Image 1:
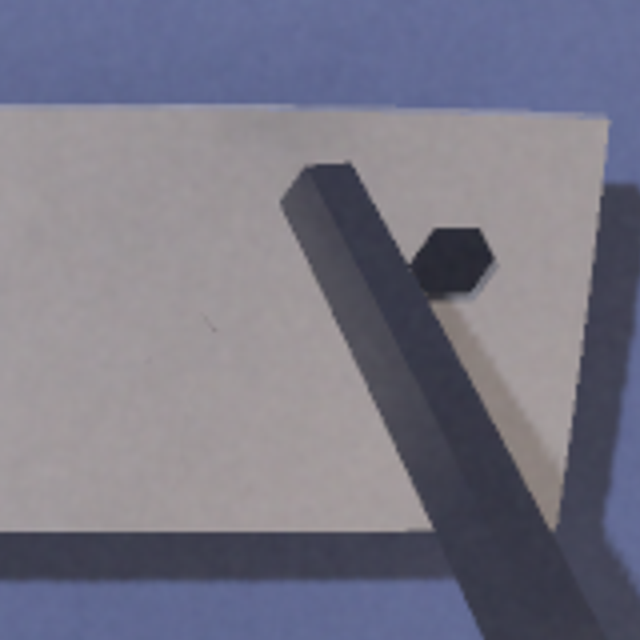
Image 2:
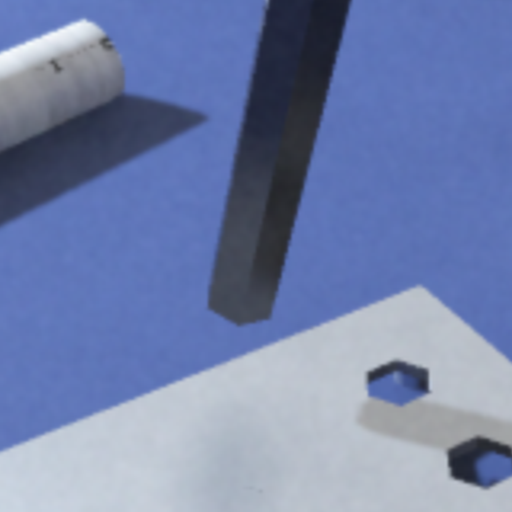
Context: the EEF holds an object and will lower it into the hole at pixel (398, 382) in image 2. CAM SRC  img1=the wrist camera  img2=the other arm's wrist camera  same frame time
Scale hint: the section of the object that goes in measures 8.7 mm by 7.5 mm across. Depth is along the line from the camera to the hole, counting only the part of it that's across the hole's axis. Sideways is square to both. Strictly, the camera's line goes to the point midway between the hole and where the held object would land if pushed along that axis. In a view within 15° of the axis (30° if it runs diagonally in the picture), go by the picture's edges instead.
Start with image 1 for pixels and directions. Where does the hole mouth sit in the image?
(454, 265)
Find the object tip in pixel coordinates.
(322, 195)
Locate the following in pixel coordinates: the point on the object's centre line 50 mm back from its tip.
(519, 585)
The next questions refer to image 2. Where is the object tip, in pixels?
(238, 304)
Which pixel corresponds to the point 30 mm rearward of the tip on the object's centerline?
(287, 89)
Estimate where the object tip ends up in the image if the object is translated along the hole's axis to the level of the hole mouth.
(249, 377)
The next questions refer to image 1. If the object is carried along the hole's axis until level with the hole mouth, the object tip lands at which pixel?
(309, 154)
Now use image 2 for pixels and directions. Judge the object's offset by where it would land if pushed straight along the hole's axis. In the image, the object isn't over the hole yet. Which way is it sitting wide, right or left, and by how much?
Left, 19 mm
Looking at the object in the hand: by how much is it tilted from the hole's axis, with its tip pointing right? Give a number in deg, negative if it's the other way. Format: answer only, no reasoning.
-16
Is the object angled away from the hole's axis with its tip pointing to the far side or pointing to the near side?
far side
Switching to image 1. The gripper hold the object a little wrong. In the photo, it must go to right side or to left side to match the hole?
Right side
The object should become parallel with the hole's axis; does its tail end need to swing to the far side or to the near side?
near side
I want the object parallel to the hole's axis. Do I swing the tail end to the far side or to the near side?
near side
